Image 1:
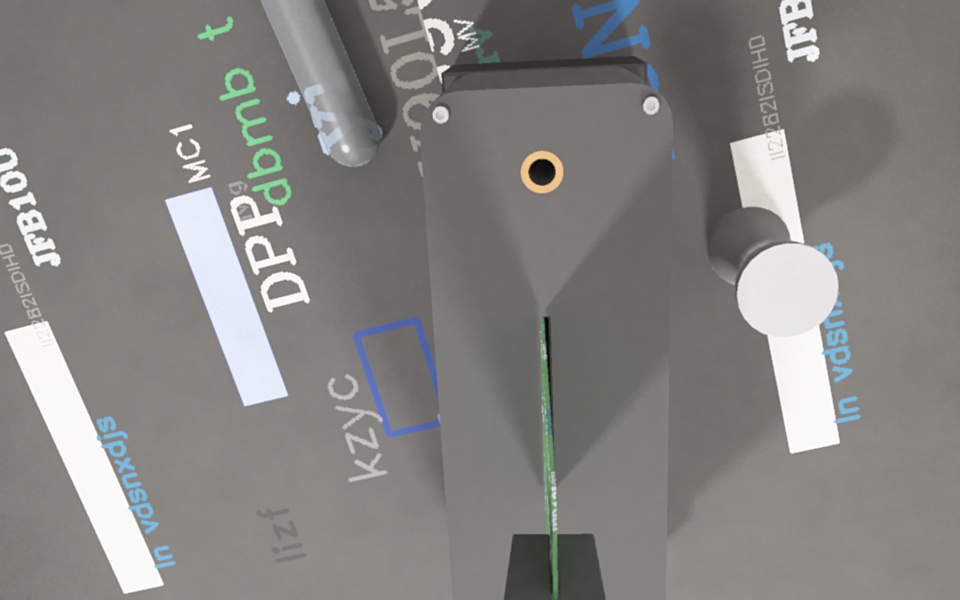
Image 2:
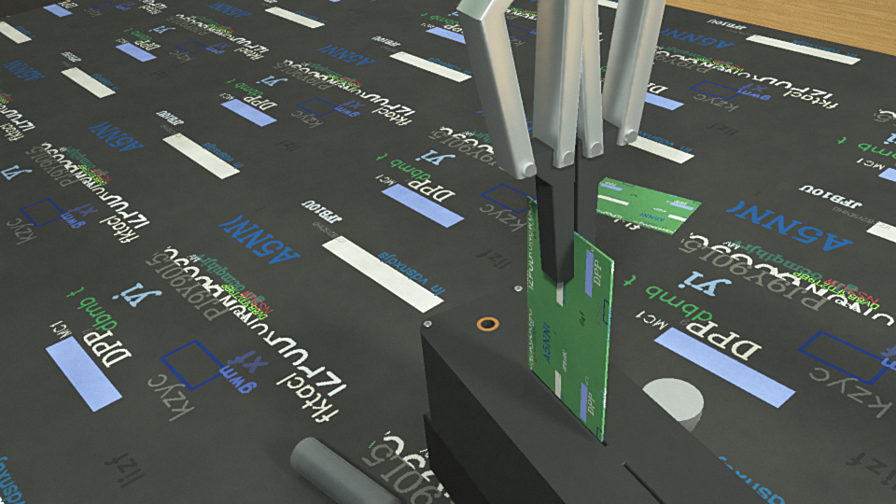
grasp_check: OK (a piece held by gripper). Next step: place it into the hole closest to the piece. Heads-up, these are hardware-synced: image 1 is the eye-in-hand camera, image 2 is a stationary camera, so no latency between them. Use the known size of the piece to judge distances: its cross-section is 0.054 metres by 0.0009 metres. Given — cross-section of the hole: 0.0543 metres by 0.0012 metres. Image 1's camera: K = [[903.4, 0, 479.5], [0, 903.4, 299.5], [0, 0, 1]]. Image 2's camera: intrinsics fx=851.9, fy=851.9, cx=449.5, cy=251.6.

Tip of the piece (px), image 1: [544, 412]
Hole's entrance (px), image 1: [549, 411]
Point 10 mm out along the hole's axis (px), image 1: [549, 427]
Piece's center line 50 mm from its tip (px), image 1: [550, 512]
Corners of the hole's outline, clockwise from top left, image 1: [544, 321], [548, 320], [553, 495], [549, 495]
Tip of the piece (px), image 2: [563, 401]
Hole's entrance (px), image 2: [566, 404]
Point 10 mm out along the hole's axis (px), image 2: [566, 387]
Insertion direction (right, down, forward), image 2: [0.08, 0.83, 0.55]
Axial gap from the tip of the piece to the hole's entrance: 2.2 mm
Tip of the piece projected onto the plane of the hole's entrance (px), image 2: [563, 405]
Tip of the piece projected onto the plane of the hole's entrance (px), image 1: [544, 409]
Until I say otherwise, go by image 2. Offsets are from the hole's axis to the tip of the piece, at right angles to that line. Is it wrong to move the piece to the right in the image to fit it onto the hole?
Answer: No
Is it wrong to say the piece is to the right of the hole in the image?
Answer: Yes
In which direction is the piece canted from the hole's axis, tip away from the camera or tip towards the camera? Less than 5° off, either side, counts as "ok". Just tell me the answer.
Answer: ok
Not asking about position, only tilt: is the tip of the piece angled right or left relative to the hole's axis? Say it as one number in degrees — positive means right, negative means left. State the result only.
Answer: -1
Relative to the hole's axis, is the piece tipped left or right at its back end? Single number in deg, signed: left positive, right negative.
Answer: -1
